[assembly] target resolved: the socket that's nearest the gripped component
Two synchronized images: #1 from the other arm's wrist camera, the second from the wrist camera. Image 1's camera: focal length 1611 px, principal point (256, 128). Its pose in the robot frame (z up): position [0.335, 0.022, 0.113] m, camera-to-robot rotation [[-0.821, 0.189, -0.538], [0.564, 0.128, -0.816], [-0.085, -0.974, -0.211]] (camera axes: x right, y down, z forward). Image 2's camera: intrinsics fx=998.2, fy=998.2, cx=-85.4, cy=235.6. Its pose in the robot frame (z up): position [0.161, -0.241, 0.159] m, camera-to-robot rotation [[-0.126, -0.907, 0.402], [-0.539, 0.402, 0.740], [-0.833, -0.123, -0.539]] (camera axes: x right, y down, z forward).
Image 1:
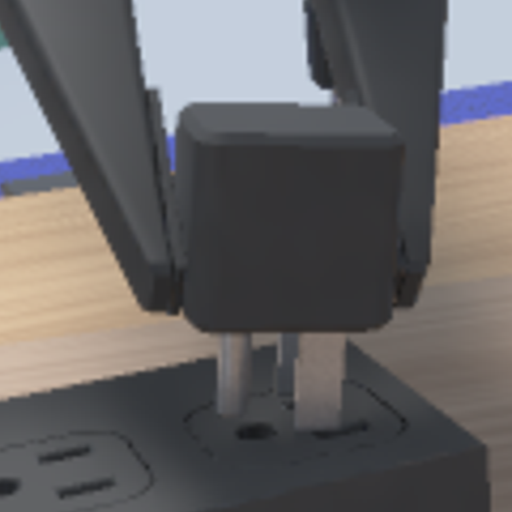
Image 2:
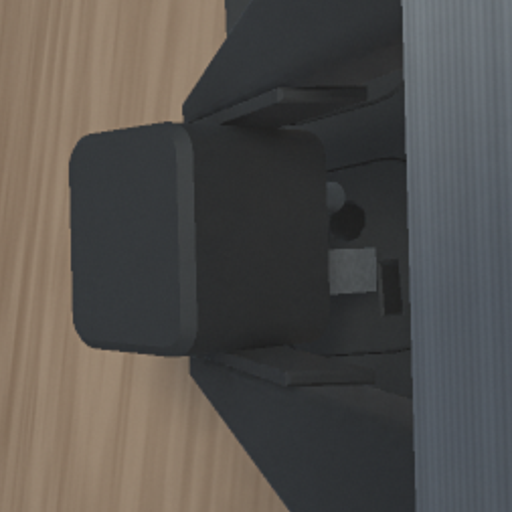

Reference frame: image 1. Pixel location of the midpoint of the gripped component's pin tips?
(271, 412)

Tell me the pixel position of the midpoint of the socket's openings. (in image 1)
(293, 422)

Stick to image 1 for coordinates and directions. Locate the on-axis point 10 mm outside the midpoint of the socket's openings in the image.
(288, 357)

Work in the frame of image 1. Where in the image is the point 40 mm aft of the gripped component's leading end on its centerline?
(287, 144)

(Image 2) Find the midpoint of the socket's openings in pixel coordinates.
(348, 259)

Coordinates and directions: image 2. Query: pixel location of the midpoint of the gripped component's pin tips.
(334, 235)

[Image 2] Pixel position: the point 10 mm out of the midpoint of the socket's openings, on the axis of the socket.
(307, 251)

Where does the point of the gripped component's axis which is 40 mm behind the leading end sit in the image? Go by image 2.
(142, 240)

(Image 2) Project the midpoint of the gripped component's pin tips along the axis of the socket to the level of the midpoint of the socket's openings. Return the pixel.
(343, 237)

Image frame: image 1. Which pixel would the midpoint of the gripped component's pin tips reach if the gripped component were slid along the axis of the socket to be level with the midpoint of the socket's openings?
(272, 428)

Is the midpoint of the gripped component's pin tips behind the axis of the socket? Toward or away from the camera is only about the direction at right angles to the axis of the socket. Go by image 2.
Yes

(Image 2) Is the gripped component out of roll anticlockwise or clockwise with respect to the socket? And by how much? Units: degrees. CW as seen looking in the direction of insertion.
Clockwise, 8°

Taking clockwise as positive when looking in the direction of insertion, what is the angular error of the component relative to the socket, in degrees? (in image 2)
8°

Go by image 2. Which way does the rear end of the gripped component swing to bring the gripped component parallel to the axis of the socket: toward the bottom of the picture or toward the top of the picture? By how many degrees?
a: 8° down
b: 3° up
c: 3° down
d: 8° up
d
